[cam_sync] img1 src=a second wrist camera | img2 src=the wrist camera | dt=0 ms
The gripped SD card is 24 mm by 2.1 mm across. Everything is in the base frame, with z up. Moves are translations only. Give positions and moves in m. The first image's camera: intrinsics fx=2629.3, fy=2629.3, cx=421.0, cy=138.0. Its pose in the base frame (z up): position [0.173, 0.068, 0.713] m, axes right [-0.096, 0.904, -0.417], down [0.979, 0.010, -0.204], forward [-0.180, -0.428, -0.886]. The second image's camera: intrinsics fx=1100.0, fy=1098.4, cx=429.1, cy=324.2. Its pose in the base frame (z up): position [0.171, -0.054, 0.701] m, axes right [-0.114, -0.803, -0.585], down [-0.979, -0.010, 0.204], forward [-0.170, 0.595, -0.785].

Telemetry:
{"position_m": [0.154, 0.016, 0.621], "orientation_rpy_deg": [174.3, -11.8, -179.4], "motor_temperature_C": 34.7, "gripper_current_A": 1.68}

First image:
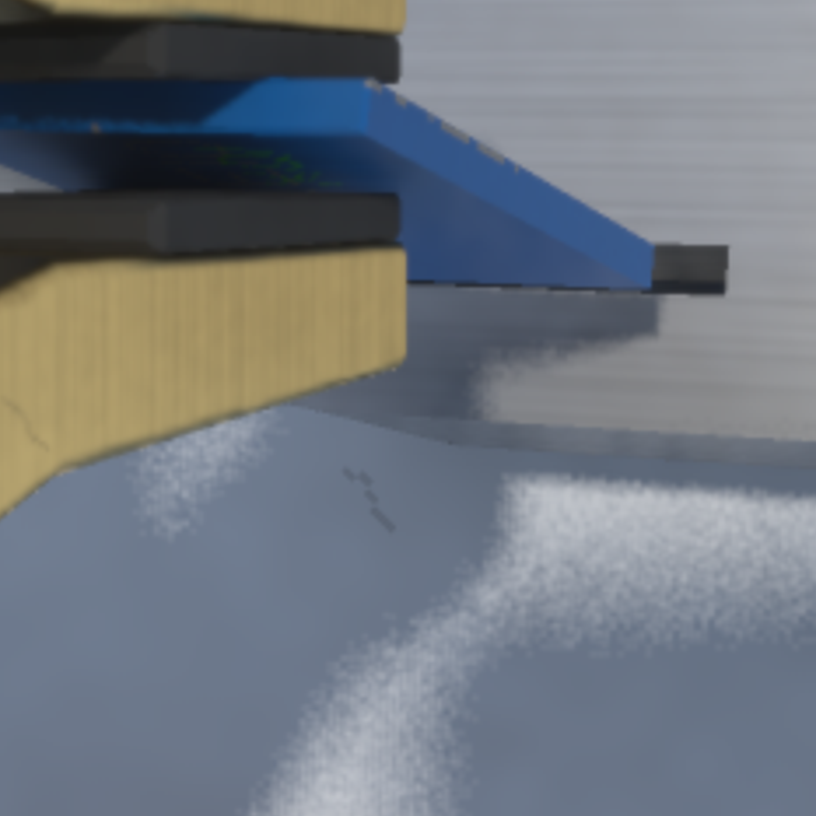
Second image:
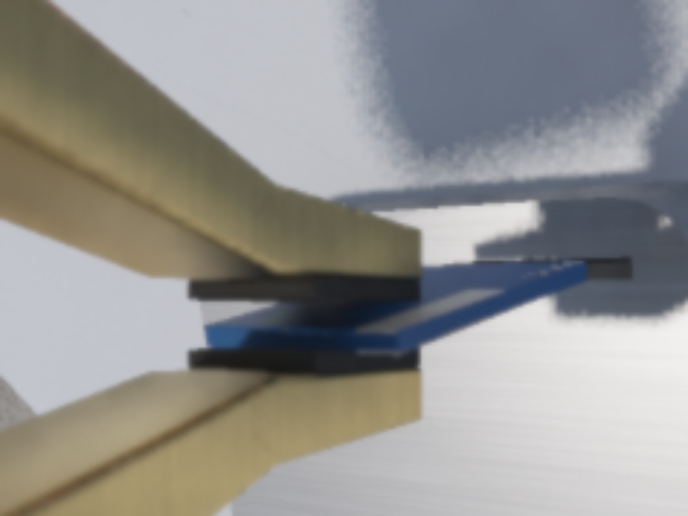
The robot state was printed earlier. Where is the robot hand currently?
[0.154, 0.016, 0.621]
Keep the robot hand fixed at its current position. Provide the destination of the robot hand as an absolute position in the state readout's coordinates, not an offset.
[0.154, 0.016, 0.621]
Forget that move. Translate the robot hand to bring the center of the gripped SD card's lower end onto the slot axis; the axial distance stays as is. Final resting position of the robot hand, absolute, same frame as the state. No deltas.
[0.153, 0.016, 0.621]
